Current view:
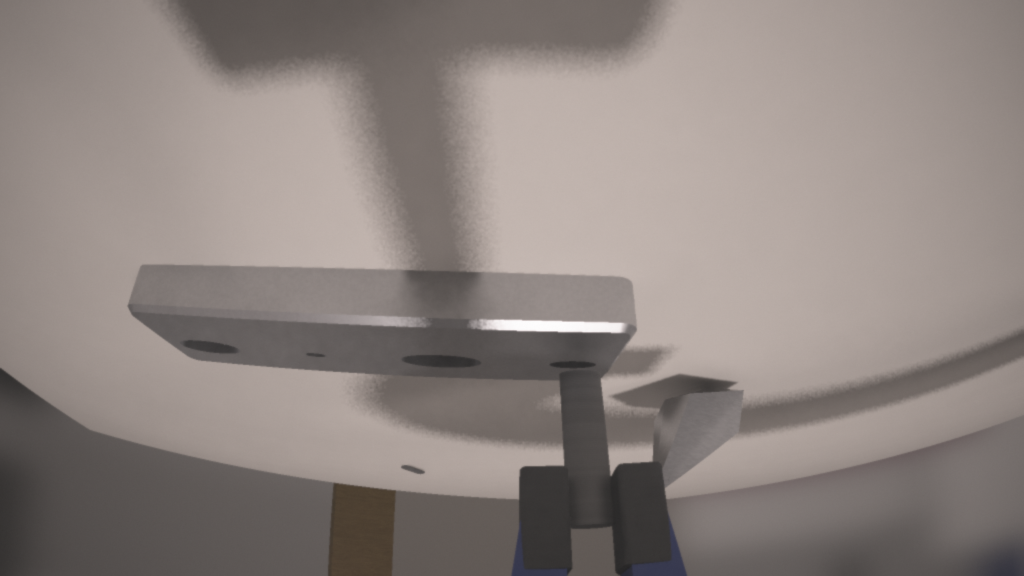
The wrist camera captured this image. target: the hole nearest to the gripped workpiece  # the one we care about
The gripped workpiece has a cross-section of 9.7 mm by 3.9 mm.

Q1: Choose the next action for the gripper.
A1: Swing the gripped workpiece's back end 2° left and 14° away from the camera, pivoting on its leading end. Twist it 3° clockwise, as seen from its back end. Move the gripped workpiece 2 mm left. Then slide it straight in.

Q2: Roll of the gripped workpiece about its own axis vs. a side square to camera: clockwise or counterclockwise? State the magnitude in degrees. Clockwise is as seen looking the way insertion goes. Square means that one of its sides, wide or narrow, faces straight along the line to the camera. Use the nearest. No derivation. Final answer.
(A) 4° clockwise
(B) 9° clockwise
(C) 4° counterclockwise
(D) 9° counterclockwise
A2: B
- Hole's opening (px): [572, 364]
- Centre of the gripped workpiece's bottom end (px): [579, 374]
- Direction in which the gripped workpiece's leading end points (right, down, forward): [0.00, -0.76, 0.65]
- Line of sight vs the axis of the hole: 72°
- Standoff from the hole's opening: 2 mm
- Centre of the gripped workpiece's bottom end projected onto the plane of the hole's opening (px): [579, 364]
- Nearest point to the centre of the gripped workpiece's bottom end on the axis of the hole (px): [573, 374]
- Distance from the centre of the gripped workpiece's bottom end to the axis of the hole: 2 mm
